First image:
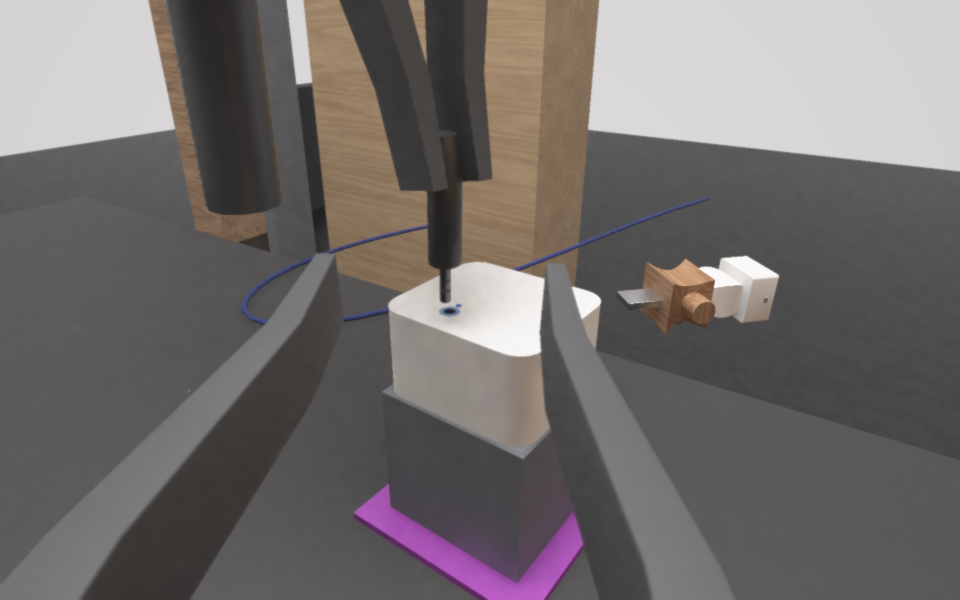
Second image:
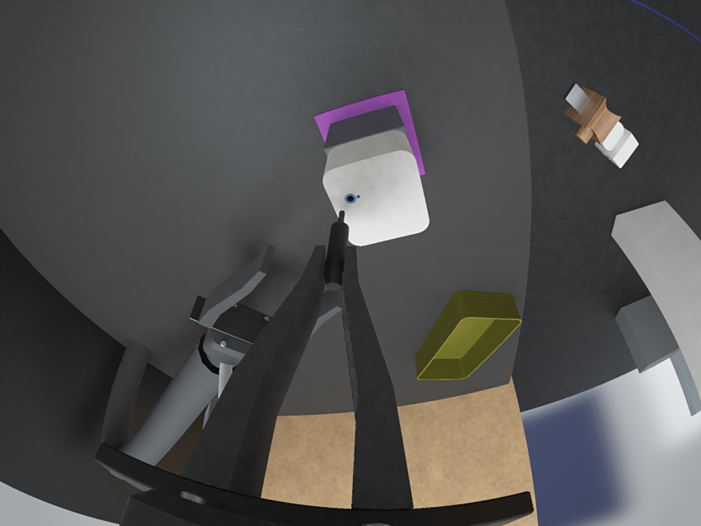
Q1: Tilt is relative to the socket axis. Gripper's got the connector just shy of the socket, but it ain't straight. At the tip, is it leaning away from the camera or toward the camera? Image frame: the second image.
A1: Toward

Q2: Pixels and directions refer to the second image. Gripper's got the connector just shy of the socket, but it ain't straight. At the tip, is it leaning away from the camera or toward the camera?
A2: Toward

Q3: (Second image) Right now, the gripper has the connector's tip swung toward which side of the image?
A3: Right

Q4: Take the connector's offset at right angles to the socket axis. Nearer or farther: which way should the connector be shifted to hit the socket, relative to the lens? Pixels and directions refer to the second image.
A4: Nearer

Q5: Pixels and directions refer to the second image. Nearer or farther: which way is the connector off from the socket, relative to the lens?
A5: Farther

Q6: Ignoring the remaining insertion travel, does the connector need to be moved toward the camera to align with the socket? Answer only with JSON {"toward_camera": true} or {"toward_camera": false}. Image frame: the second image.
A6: {"toward_camera": true}

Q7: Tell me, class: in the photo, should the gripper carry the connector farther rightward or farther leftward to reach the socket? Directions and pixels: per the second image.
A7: It should carry it farther rightward.

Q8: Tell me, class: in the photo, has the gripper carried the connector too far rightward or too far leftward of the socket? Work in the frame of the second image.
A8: It has carried it too far leftward.

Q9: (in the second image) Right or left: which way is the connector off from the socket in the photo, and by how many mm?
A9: Left, 4.4 mm
